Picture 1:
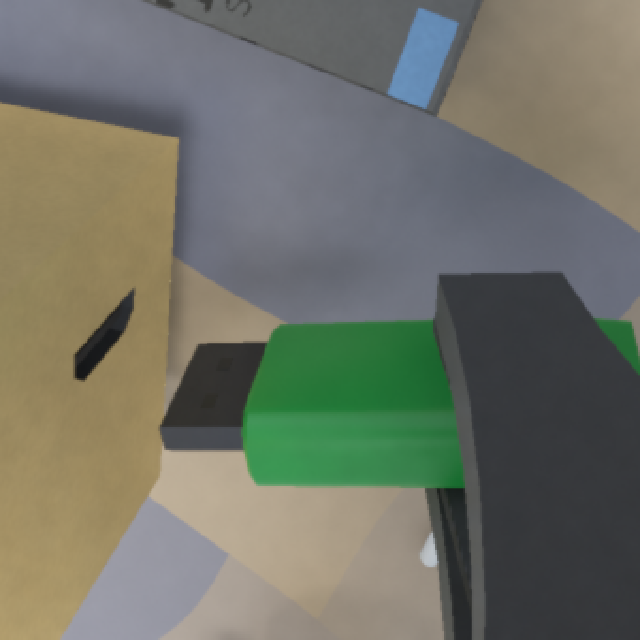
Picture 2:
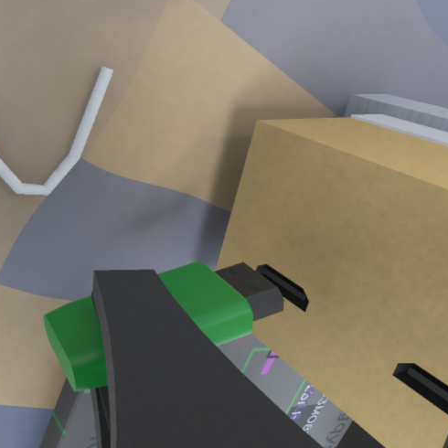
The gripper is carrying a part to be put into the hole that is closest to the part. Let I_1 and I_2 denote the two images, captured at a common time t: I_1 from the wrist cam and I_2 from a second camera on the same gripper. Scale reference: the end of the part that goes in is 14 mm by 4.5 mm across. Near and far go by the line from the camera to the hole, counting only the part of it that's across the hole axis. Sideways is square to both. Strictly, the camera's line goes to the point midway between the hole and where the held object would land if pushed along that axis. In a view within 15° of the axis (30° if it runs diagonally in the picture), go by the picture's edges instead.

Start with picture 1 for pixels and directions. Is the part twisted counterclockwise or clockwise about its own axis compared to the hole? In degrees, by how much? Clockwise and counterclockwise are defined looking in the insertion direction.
3° counterclockwise
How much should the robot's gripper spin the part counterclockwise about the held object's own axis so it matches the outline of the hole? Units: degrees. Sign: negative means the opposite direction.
-3
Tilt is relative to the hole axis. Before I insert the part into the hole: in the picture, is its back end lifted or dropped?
Lifted
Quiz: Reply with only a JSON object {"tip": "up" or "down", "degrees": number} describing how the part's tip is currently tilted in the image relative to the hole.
{"tip": "down", "degrees": 14}
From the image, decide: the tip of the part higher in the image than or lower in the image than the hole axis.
lower
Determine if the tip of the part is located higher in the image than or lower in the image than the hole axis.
lower
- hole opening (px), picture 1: (105, 337)
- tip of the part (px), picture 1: (182, 400)
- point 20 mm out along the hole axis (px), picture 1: (283, 383)
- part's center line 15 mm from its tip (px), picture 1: (322, 399)
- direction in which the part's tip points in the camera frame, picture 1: [-0.97, 0.09, 0.24]
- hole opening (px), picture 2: (281, 284)
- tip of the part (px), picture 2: (260, 282)
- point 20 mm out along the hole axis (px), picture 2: (211, 298)
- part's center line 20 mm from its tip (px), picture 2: (176, 310)
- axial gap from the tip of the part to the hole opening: 10.0 mm
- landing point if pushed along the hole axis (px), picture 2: (293, 275)
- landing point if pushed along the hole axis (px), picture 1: (95, 377)
